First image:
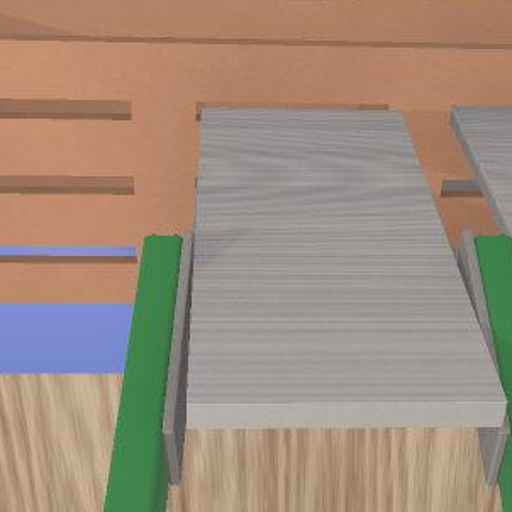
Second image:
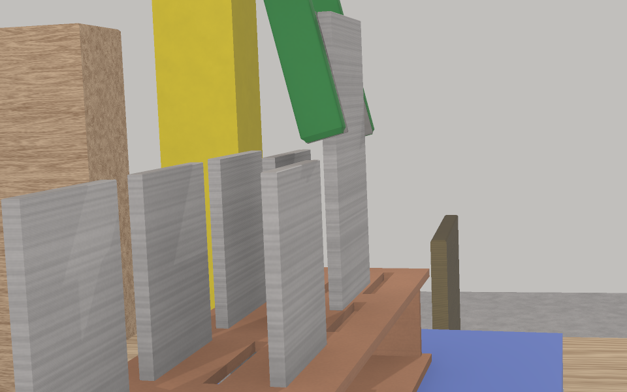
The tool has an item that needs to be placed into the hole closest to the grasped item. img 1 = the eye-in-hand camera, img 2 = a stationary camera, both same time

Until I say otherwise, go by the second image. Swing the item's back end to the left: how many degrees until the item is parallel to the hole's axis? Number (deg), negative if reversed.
0
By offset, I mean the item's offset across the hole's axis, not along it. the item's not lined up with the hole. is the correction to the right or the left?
to the left
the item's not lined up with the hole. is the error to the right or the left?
to the right
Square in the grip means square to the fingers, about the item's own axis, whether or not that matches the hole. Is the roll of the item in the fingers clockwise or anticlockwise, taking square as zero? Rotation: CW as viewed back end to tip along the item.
Clockwise
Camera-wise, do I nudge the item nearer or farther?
farther
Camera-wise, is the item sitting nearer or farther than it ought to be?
nearer
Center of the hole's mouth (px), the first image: x=292, y=112
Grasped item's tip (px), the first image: x=301, y=117
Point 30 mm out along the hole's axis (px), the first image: x=302, y=185
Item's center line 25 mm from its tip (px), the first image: x=310, y=180
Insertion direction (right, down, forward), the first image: [-0.05, -0.47, 0.88]
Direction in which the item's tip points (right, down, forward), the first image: [-0.05, -0.48, 0.88]
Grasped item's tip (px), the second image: x=351, y=296
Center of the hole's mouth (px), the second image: x=346, y=316
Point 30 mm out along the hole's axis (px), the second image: x=343, y=218
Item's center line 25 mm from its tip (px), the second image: x=348, y=214
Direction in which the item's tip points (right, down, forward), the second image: [0.04, 0.99, 0.11]
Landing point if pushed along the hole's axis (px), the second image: x=351, y=317
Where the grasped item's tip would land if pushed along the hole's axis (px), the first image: x=298, y=104
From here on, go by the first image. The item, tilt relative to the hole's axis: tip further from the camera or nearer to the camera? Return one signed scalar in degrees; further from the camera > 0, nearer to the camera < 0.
0
